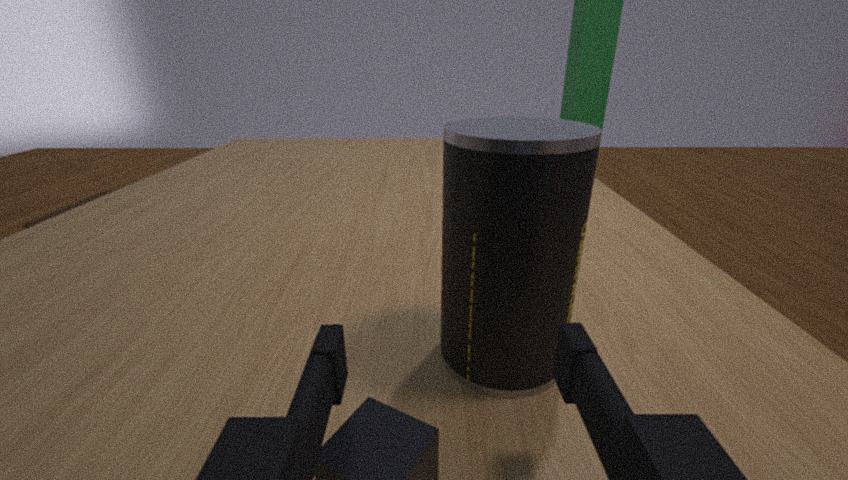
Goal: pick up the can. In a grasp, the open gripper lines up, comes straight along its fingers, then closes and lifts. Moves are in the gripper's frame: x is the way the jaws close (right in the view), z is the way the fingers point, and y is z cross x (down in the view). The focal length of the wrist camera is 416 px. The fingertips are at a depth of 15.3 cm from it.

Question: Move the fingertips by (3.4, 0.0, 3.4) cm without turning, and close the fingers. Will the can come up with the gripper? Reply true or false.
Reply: false

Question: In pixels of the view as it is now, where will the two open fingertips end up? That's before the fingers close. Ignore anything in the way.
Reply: (436, 300) and (610, 299)

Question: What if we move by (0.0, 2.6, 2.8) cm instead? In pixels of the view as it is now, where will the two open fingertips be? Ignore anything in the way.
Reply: (360, 358) and (530, 356)

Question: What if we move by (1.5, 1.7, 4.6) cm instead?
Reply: (395, 317) and (553, 316)

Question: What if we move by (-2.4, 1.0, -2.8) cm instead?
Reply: (255, 435) and (500, 433)
